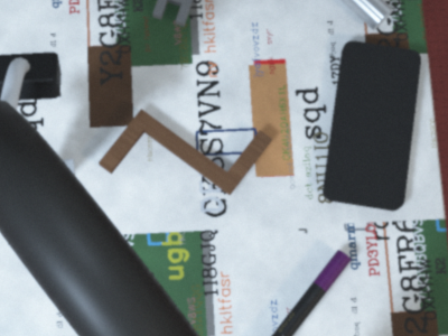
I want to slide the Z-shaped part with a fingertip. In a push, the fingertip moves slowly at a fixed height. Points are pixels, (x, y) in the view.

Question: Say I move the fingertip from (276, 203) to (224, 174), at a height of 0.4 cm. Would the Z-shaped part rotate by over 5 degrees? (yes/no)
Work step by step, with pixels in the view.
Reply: In the view, it goes mostly left.
The center of mass is at (185, 152).
The push's line passes through the center of mass.
Pushing left, through the center of mass, slides it with almost no turn.
Answer: no
